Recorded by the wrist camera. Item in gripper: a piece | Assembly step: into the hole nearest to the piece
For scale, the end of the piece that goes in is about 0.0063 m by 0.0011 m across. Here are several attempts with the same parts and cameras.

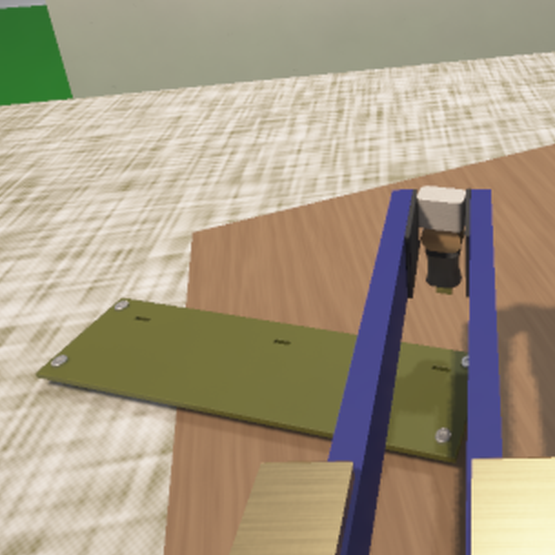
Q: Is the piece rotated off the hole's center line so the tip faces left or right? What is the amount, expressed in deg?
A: left, 2°
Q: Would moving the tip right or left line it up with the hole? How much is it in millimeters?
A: left, 3.3 mm
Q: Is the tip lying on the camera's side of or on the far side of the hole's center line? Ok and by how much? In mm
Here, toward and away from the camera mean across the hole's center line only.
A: far side, 9.0 mm

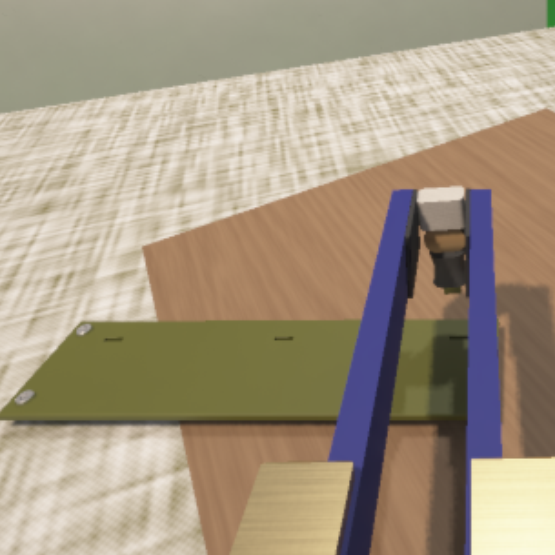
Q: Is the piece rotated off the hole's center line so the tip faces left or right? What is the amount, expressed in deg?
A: right, 3°
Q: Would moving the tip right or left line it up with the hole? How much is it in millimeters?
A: right, 0.9 mm
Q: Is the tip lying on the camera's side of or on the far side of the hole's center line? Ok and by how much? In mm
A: far side, 4.7 mm

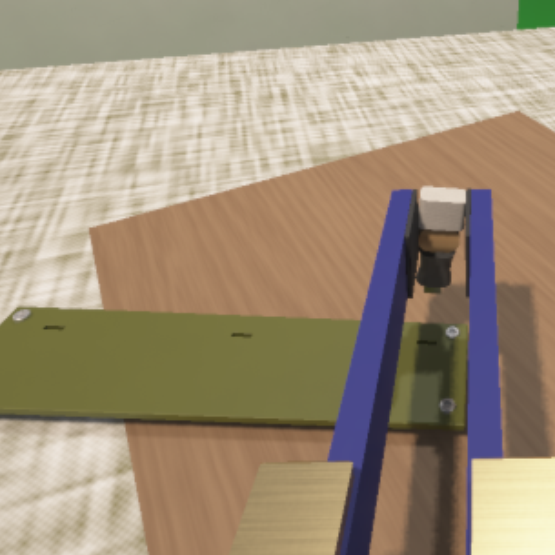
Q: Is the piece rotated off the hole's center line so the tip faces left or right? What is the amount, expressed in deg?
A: left, 4°
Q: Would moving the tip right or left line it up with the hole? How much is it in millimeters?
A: left, 1.4 mm
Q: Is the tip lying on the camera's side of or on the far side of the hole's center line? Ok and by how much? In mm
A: far side, 10.4 mm

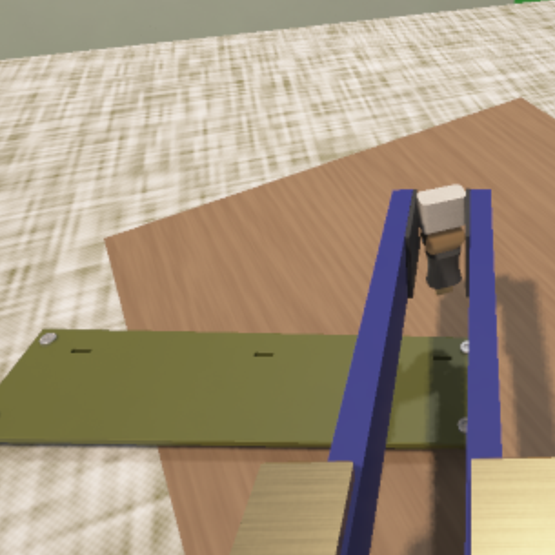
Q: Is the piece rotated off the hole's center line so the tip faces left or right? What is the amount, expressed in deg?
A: right, 3°
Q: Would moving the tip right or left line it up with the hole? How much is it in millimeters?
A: 0.0 mm
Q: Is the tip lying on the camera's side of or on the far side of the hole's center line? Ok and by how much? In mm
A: far side, 8.0 mm

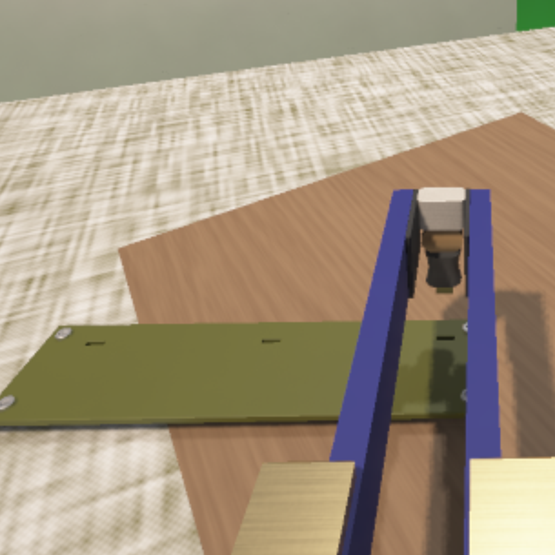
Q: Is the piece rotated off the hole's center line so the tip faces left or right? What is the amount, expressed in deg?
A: 0°
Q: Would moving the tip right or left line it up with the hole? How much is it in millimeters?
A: 0.0 mm
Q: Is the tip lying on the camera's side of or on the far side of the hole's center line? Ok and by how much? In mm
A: 0.0 mm

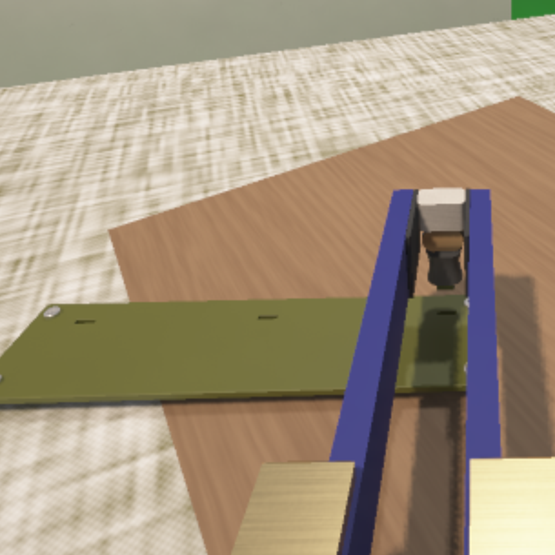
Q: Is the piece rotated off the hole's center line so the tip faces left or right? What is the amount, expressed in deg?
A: right, 1°
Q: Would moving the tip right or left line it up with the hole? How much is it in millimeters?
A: right, 0.2 mm
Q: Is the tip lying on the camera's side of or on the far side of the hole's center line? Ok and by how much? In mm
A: far side, 3.2 mm

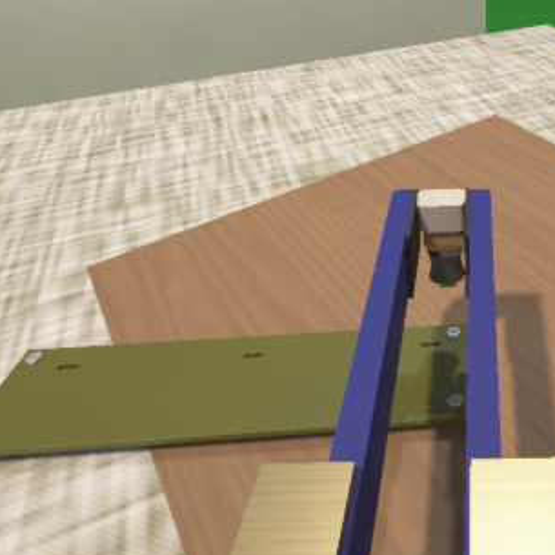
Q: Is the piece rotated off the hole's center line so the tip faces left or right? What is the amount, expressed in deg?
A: right, 2°
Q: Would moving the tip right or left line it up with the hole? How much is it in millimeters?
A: left, 7.2 mm
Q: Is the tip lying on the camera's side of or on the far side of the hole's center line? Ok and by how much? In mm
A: far side, 3.0 mm

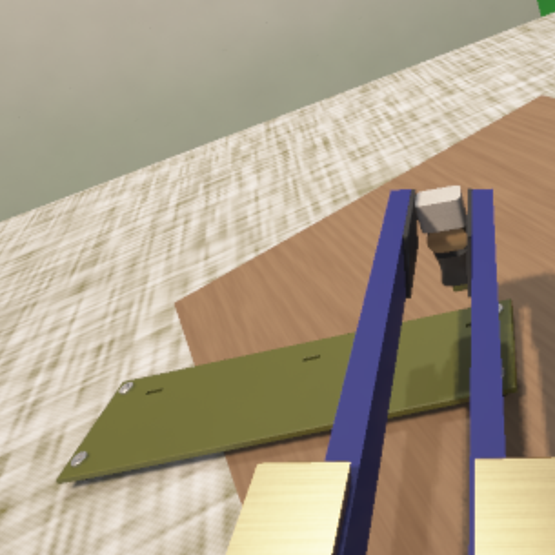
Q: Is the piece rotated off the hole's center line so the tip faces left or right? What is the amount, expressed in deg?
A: left, 3°
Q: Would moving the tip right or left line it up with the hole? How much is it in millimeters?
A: right, 0.4 mm
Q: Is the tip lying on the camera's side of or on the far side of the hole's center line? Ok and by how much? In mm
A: camera's side, 1.3 mm
